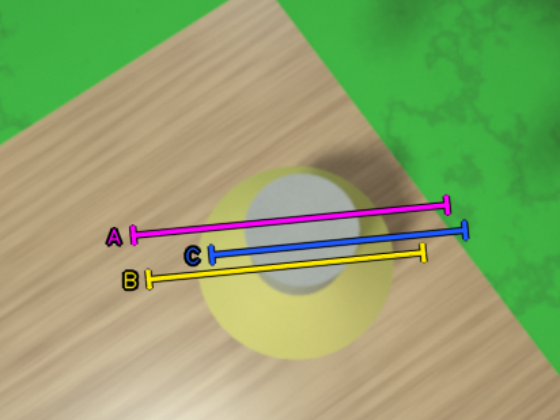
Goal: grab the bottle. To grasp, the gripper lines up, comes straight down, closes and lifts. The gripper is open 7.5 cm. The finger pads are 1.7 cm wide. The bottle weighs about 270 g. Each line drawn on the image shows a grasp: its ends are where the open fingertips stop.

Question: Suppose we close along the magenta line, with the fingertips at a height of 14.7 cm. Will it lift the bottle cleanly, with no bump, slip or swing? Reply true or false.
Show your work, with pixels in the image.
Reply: Open fingertips: [133, 235] and [447, 205]
Way in: clear.
Between the pads: nothing. They close 0.3 cm short of it.
Answer: false
